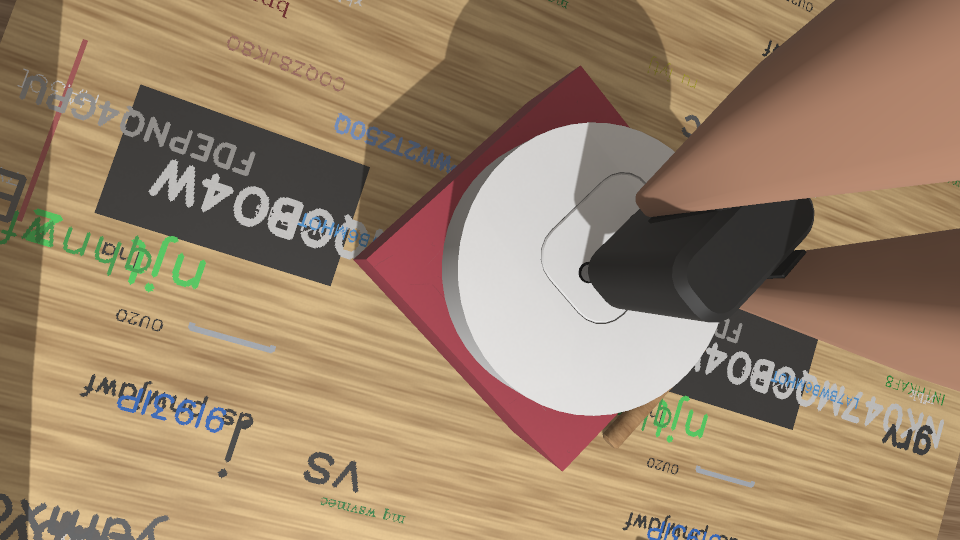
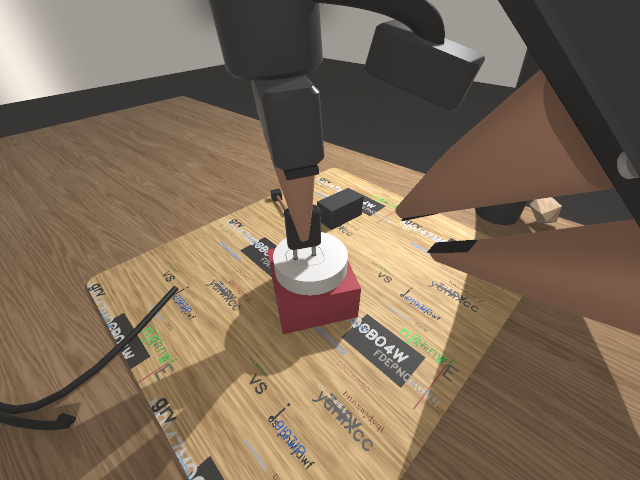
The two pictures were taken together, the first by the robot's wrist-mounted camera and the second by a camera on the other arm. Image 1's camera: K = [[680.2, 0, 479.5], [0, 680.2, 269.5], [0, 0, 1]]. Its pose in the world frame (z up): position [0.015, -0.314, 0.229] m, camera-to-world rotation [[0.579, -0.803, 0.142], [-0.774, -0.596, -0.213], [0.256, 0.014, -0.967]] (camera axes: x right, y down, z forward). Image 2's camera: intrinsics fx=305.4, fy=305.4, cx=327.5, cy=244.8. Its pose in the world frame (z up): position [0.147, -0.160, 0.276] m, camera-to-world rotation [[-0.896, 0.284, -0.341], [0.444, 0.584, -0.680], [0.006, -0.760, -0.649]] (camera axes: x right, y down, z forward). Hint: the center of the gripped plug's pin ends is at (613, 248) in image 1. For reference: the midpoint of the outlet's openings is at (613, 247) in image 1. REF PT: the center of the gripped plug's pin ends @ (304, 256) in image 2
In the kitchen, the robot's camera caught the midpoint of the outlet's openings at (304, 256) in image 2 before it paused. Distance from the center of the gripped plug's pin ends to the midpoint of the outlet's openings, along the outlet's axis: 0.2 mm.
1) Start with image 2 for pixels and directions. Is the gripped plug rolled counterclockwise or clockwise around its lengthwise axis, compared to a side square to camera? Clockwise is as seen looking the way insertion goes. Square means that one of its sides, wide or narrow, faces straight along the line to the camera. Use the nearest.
Counterclockwise
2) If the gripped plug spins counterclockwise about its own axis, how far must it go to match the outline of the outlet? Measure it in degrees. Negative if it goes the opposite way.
0
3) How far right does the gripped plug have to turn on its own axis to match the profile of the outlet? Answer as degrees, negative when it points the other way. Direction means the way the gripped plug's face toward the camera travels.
0
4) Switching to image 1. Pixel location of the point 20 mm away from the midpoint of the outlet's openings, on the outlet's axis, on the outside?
(651, 246)
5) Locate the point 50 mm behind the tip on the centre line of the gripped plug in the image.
(730, 243)
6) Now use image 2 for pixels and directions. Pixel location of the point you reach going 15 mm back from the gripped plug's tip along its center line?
(304, 244)
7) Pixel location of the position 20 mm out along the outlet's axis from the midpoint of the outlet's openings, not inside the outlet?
(303, 241)
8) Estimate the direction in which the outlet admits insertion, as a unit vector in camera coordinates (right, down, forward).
[-0.01, 0.76, 0.65]
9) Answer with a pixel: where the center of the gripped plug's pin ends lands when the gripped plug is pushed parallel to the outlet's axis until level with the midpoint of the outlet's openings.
(304, 256)
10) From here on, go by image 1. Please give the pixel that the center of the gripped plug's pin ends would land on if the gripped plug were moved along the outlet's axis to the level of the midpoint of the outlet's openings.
(613, 248)
